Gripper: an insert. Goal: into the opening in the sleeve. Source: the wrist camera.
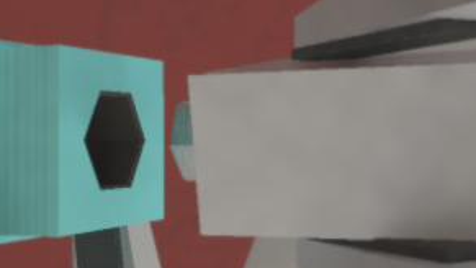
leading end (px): (191, 138)
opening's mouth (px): (116, 140)
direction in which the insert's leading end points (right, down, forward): [-0.93, 0.03, 0.36]

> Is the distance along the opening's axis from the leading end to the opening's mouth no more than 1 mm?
no
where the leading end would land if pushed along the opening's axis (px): (133, 139)

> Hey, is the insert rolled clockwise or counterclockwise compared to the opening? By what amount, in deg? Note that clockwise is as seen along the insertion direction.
counterclockwise, 9°

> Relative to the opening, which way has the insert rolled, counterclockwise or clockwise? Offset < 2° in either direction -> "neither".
counterclockwise

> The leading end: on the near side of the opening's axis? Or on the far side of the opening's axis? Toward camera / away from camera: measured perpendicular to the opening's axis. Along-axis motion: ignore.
far side

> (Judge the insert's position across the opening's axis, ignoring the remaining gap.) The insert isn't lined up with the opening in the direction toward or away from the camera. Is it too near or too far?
Too far

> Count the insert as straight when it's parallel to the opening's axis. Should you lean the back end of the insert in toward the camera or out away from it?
away

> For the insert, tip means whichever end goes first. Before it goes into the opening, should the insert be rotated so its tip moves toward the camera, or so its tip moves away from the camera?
It should be rotated so its tip moves toward the camera.
